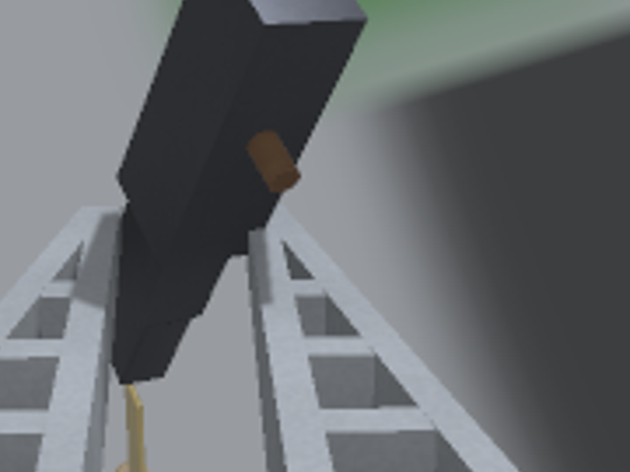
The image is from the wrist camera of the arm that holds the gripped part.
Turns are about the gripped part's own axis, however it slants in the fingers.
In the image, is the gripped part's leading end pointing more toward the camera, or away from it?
Away

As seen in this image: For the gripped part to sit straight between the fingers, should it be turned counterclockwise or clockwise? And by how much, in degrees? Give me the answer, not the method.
23° clockwise

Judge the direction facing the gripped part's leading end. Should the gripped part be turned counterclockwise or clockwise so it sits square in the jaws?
Counterclockwise

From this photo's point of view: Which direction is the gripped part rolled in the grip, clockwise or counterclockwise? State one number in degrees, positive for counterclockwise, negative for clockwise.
23
